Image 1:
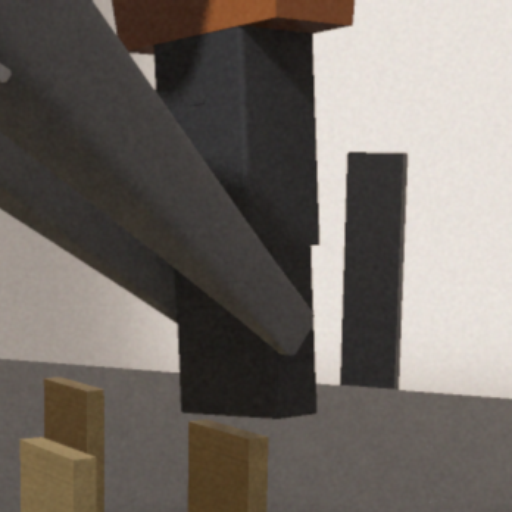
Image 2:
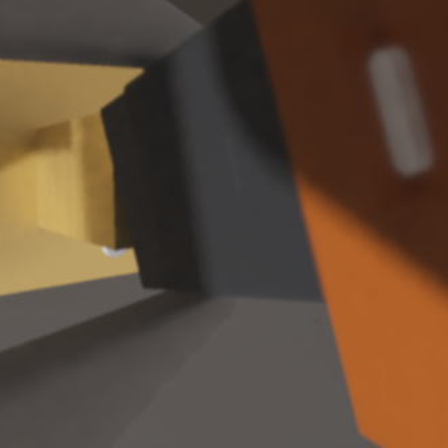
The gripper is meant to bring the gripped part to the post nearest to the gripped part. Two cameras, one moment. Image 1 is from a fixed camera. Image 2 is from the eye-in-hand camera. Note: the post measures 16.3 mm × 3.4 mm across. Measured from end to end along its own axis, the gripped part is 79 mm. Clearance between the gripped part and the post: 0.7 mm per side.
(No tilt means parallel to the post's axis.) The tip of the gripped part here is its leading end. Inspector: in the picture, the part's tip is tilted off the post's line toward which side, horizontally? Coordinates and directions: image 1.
Right
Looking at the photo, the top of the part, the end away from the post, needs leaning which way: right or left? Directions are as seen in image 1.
right
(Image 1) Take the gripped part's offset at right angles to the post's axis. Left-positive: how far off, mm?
-3.0 mm
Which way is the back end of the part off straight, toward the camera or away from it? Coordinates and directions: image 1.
Away from the camera, by 5°.
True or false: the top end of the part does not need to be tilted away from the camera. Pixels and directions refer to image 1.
True
